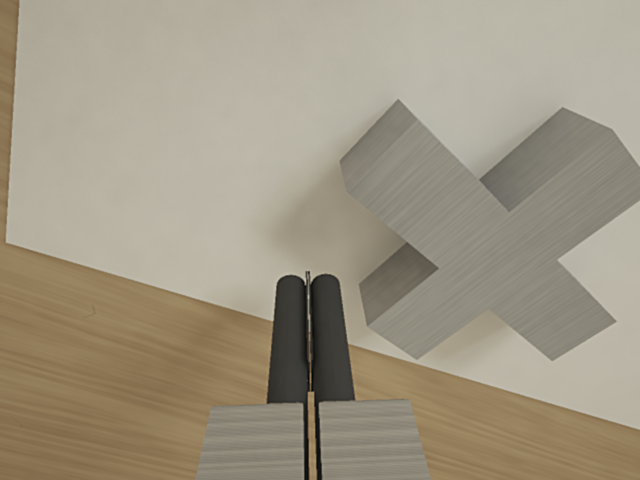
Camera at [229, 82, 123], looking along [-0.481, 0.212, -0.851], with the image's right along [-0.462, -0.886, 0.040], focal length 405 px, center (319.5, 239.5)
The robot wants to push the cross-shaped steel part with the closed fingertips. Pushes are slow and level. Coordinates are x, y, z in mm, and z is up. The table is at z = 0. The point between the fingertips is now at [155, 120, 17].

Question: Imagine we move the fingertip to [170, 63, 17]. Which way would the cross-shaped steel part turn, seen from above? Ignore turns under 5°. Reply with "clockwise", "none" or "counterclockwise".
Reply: clockwise

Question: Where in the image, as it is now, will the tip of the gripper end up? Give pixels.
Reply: [459, 171]

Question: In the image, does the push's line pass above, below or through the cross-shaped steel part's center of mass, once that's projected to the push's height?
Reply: Above it
